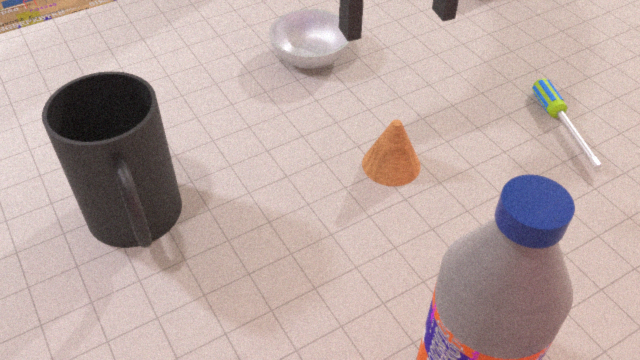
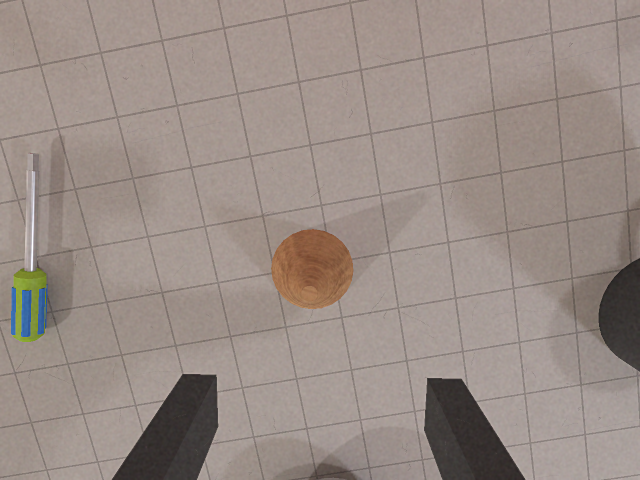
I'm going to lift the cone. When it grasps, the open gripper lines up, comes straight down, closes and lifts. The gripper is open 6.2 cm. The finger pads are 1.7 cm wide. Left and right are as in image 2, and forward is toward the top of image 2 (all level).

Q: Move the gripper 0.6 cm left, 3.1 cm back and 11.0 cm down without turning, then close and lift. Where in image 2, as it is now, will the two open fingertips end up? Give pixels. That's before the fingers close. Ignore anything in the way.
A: (256, 344) and (366, 345)

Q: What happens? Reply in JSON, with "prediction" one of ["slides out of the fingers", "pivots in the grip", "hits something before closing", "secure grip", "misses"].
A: {"prediction": "misses"}
